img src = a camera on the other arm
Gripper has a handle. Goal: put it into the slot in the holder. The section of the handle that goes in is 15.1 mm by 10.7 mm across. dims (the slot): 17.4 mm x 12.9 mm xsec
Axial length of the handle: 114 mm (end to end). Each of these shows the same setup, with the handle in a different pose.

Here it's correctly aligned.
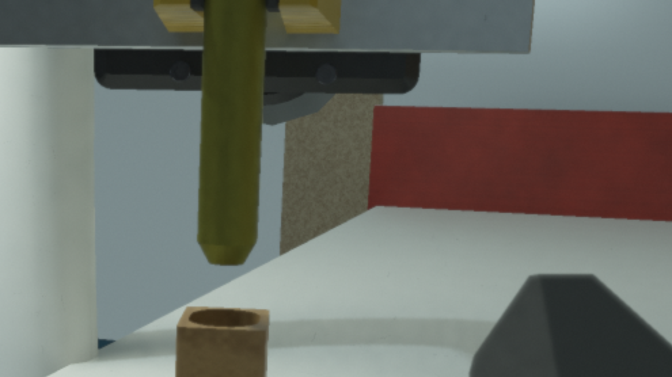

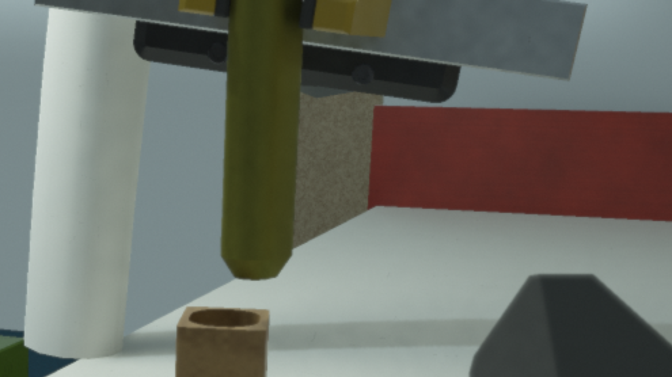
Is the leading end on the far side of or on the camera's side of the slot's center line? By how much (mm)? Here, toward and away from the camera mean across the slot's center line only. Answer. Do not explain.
Camera's side, 0.5 mm

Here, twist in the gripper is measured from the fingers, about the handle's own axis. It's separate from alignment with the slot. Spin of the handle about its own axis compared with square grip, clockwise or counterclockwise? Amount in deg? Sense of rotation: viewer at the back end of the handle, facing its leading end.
Clockwise, 25.8°

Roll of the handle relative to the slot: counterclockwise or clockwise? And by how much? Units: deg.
Clockwise, 29.0°

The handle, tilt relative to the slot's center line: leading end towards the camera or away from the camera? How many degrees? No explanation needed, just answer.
0.0°

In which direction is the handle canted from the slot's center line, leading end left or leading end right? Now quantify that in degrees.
0.0°

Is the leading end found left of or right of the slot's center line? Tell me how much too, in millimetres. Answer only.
Right, 5.4 mm
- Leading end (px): [255, 276]

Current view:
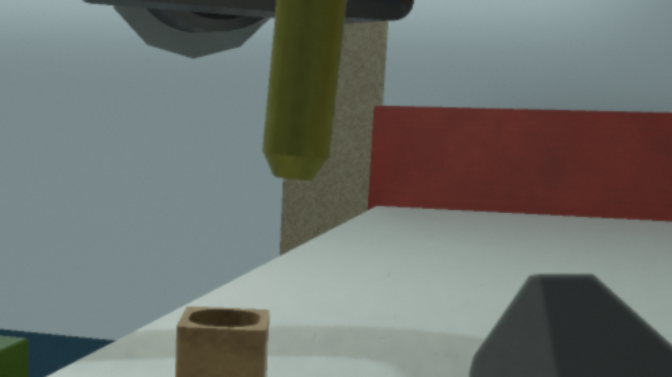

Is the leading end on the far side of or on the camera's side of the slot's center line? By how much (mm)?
Camera's side, 10.3 mm

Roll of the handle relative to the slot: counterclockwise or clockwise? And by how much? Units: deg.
Counterclockwise, 10.3°

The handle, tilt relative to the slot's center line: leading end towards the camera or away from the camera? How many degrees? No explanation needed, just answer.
0.0°

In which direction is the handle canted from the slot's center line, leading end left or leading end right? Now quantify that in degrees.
Left, 3.1°

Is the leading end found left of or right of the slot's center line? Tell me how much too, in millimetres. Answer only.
Right, 11.0 mm
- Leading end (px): [293, 177]

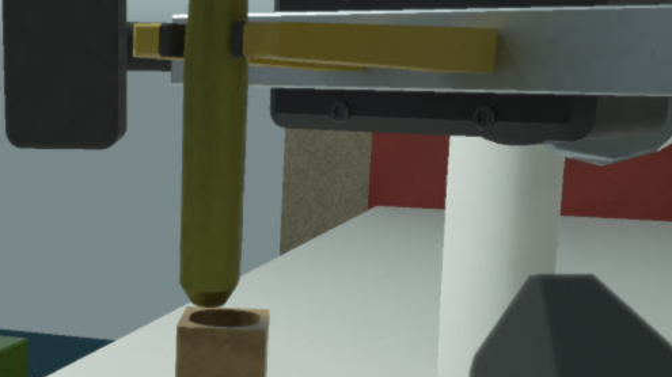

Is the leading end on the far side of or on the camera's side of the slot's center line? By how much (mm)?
Far side, 0.2 mm

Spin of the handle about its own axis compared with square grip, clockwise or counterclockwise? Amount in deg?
Counterclockwise, 28.2°

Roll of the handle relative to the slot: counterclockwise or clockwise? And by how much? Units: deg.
Clockwise, 2.1°

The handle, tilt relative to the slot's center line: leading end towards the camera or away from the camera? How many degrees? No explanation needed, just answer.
Away, 9.2°

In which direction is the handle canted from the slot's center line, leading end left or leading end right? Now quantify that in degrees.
Right, 0.1°

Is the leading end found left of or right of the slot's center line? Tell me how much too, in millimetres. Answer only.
Left, 2.9 mm
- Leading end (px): [209, 299]

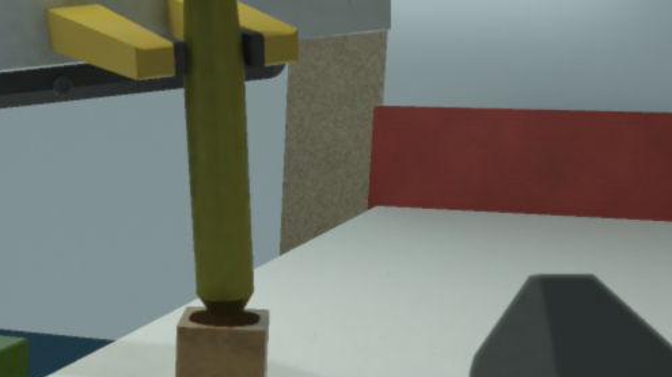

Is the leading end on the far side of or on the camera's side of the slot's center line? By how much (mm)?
Far side, 4.5 mm

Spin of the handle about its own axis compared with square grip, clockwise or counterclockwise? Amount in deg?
Clockwise, 13.6°

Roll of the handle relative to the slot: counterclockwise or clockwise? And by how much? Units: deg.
Counterclockwise, 5.6°

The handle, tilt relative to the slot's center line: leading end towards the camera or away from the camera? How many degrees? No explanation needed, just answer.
Away, 8.2°

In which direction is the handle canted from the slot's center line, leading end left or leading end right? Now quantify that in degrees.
Right, 4.8°

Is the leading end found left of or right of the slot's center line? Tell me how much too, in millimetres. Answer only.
Right, 0.2 mm
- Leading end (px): [226, 308]

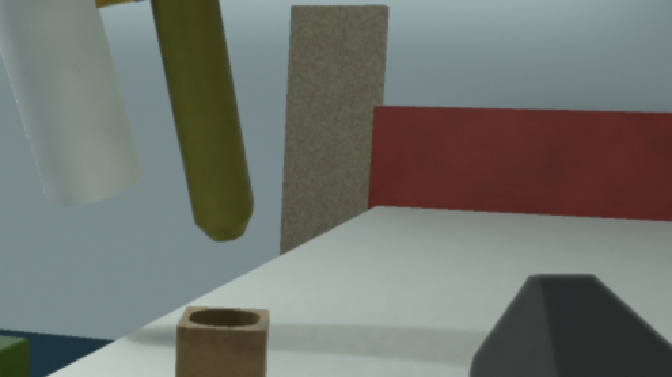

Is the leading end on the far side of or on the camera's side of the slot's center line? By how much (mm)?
Far side, 0.2 mm

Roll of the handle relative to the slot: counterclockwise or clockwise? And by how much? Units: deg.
0.0°

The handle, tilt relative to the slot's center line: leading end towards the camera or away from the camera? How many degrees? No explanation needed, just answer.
Away, 17.7°

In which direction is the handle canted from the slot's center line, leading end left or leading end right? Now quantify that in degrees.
Right, 11.5°

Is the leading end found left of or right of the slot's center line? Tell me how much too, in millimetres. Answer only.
0.0 mm
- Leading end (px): [227, 230]

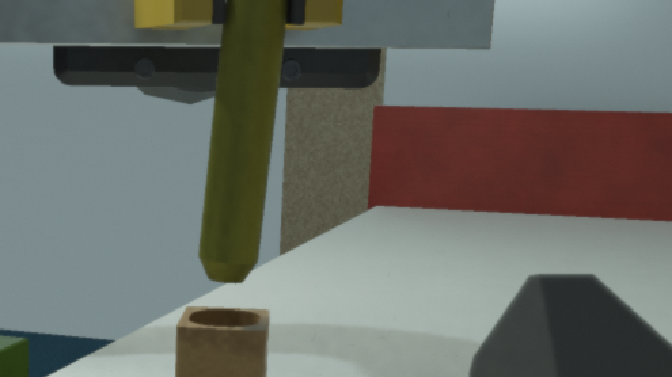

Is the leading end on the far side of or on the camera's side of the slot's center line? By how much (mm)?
Camera's side, 2.8 mm

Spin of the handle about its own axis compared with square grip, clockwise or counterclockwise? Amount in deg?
Clockwise, 8.4°

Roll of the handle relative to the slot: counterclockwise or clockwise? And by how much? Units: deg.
Counterclockwise, 0.6°

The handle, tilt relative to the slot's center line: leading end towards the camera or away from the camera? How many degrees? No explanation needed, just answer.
Away, 0.8°

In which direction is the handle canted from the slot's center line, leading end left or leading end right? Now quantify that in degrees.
Left, 4.3°
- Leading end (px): [226, 278]
